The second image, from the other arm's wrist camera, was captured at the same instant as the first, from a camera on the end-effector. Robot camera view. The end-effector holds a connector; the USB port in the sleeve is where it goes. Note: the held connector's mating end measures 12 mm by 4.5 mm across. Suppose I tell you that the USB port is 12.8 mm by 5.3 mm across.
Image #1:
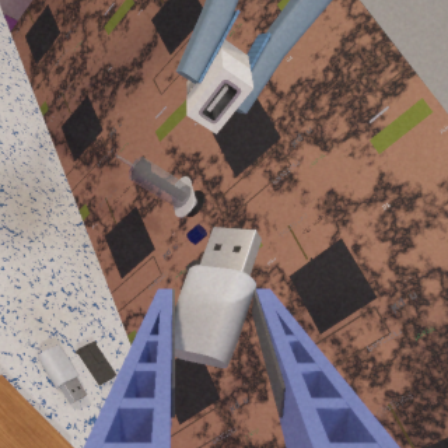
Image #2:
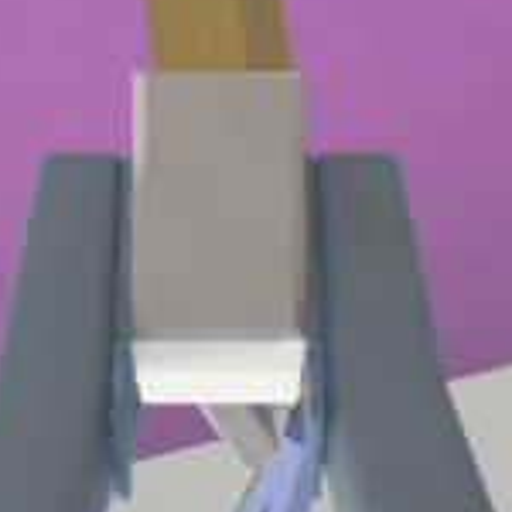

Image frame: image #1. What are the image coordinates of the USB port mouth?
[219, 102]

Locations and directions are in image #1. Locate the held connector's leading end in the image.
[237, 232]

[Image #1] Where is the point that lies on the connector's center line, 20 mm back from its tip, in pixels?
[212, 305]

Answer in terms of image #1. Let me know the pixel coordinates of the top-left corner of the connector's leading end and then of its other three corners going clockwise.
[213, 226], [256, 229], [262, 238], [220, 235]

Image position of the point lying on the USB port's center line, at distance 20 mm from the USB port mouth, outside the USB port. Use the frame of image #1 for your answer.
[222, 135]

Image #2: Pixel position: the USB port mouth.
[218, 283]

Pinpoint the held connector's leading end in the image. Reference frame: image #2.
[236, 422]

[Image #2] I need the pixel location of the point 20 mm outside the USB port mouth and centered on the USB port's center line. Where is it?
[218, 336]

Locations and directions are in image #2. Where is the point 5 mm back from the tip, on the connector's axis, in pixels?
[234, 405]

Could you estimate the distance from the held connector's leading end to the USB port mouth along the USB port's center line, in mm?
63.6

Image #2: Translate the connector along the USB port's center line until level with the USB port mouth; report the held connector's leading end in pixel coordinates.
[243, 286]

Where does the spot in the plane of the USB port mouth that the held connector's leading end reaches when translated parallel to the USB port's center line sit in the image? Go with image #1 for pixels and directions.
[225, 104]

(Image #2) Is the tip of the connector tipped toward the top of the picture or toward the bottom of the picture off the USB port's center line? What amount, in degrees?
31° down

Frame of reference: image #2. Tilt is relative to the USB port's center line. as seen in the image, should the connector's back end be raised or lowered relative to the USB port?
it should be lowered.

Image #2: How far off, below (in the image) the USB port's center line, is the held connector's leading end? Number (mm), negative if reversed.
0.3

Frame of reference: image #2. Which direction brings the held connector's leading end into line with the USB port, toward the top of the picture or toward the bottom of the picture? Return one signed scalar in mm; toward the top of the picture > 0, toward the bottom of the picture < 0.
0.3

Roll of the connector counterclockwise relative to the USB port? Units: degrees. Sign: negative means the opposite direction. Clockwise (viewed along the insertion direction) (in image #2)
-32

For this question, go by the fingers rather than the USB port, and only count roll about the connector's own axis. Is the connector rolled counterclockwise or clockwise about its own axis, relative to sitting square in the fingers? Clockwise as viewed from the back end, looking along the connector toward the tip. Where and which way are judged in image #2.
counterclockwise

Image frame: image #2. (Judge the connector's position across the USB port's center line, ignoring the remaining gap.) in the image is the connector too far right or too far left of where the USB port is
too far right

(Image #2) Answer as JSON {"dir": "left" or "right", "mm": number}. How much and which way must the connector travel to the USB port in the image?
{"dir": "left", "mm": 2.0}
